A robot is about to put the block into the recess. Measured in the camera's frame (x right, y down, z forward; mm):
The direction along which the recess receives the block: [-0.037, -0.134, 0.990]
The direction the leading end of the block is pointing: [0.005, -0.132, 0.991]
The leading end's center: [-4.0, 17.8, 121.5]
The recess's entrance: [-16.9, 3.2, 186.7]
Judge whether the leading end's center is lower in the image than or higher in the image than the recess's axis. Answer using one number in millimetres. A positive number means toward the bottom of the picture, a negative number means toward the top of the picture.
6
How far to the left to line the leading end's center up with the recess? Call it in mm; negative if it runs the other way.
10
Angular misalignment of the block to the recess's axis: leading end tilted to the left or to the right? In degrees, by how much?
2 degrees right
